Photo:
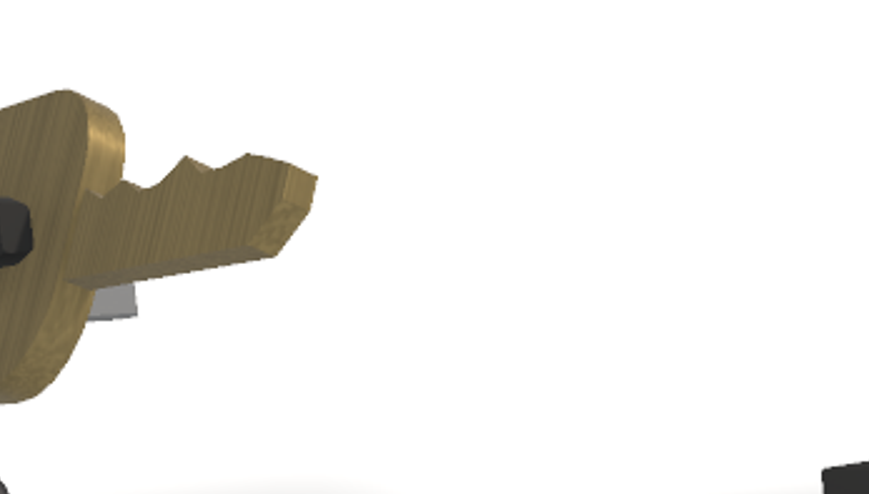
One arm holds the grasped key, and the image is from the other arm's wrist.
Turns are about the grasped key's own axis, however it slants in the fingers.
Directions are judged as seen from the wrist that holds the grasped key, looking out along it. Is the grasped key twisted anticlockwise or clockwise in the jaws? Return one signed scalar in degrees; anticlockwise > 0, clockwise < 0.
22.8

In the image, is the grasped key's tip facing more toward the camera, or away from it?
toward
